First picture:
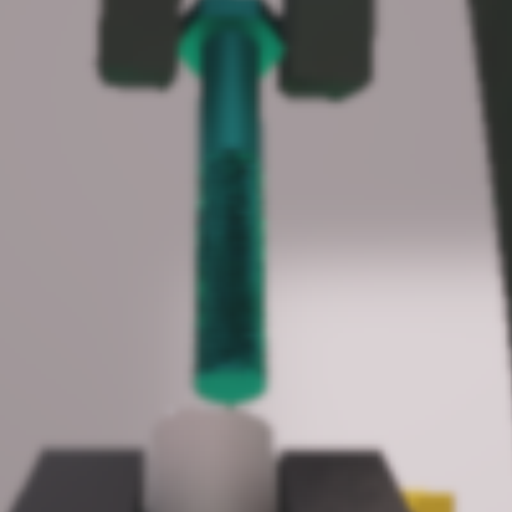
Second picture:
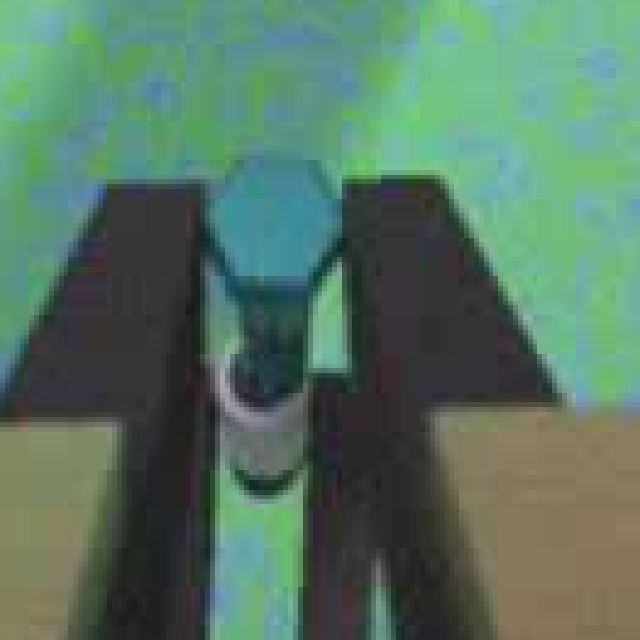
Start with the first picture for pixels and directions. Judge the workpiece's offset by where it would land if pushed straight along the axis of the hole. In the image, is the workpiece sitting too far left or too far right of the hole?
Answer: Right
